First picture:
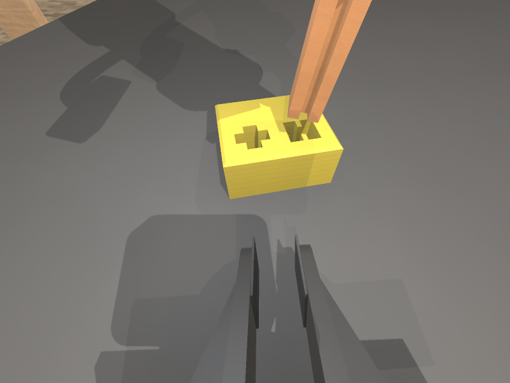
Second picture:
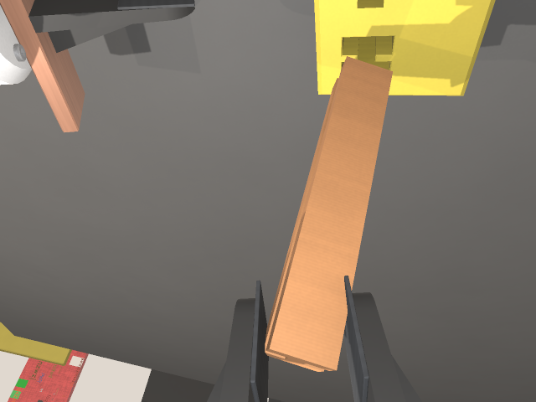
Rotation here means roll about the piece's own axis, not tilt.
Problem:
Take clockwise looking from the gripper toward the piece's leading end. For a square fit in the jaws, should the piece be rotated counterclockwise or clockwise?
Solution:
Counterclockwise
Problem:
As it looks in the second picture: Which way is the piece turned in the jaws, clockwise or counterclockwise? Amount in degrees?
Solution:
15° clockwise
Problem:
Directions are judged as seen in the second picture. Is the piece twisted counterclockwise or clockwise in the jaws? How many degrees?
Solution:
15° clockwise
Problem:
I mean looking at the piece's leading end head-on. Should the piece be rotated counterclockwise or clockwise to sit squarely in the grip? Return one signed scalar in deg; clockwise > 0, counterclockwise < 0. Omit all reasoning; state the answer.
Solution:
15
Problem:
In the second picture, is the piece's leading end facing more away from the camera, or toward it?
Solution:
Away
